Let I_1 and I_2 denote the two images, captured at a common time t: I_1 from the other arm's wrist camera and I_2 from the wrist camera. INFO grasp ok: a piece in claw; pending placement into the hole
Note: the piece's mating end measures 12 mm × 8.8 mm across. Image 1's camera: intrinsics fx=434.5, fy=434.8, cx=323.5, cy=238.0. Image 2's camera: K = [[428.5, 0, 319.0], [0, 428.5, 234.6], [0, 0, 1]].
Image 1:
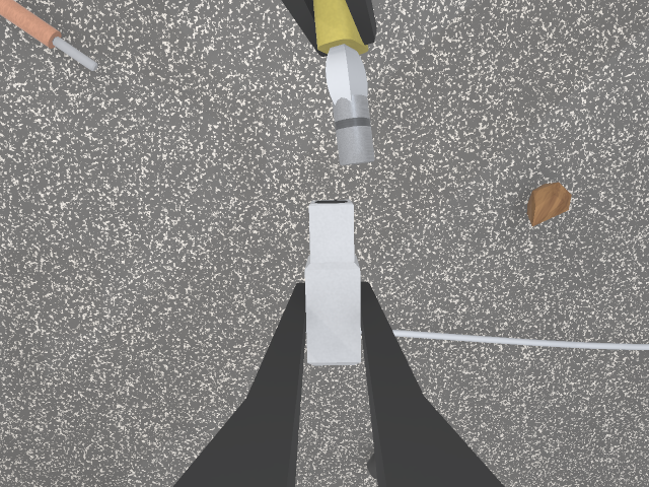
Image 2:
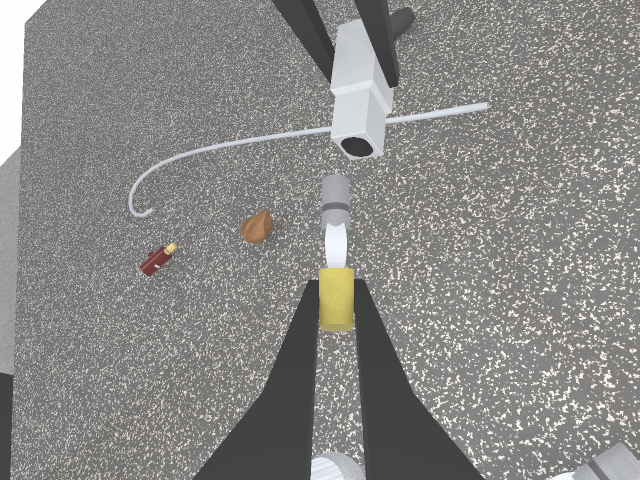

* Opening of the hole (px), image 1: (331, 201)
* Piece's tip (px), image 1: (357, 163)
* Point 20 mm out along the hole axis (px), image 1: (329, 129)
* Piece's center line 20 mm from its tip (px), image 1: (348, 92)
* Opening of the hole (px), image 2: (357, 147)
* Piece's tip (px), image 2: (335, 182)
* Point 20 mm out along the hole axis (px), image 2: (351, 203)
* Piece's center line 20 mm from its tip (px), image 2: (335, 239)
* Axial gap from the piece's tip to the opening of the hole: 10.6 mm
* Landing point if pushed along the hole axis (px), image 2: (338, 154)
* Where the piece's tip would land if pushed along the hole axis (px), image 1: (357, 200)
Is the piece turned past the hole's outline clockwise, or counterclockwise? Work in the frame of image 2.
clockwise
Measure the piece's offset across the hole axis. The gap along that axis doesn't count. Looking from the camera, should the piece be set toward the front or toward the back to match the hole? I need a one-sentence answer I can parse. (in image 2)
It should be set toward the front.
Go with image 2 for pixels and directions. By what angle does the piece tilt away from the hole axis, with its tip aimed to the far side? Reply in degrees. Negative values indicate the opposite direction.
+1.3
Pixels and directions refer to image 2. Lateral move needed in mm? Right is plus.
5.8 mm
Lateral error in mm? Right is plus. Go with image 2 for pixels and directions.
-5.8 mm
